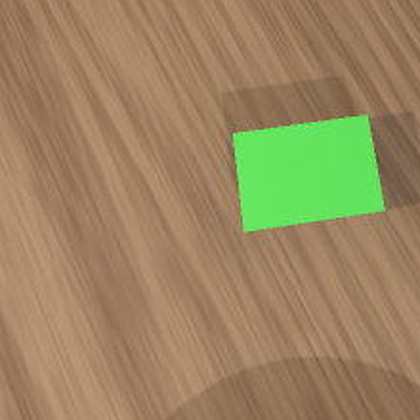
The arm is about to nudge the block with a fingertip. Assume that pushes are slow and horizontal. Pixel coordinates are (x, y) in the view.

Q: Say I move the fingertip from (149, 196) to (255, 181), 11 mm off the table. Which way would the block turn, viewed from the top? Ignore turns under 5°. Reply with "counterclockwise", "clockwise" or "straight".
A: straight
